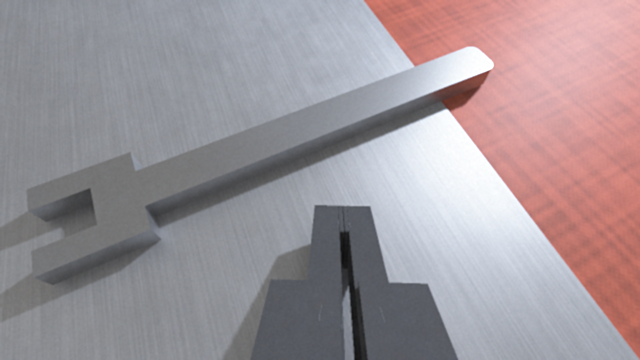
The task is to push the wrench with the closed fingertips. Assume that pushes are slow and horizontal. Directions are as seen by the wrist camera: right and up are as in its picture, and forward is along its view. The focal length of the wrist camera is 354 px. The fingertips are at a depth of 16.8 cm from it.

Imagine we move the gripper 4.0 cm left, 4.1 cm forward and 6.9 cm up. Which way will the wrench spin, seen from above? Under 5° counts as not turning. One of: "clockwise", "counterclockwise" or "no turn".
counterclockwise

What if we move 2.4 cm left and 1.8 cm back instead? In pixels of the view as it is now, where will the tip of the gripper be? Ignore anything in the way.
(288, 227)

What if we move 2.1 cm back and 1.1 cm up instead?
(344, 201)
